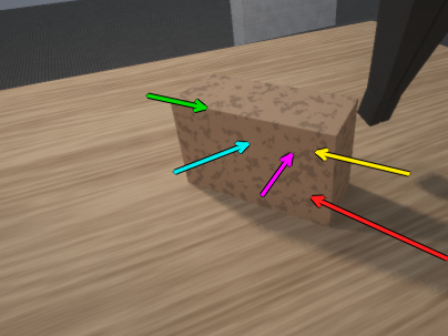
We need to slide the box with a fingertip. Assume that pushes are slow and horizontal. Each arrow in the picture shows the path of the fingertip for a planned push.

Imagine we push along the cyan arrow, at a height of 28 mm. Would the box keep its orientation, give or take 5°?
No.
